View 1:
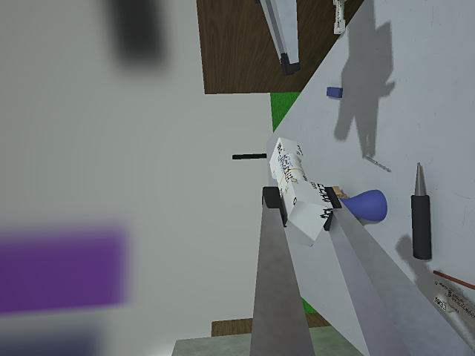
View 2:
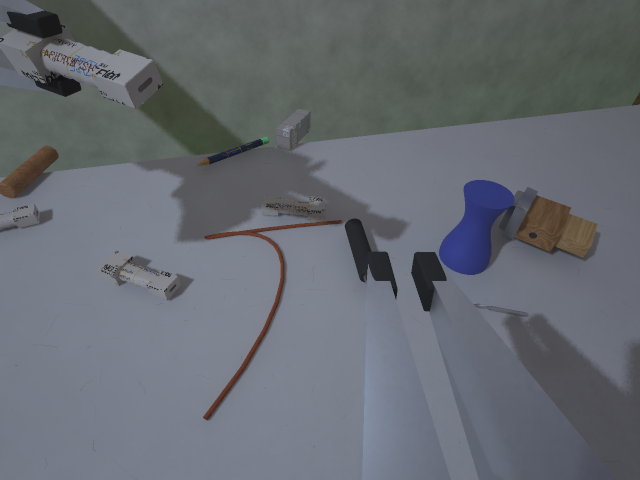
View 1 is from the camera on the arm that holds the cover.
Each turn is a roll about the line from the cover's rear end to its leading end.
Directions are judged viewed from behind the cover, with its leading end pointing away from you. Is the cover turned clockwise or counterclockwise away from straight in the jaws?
Clockwise

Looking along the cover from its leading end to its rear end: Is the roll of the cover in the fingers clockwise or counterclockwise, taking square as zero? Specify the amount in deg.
14.5° counterclockwise
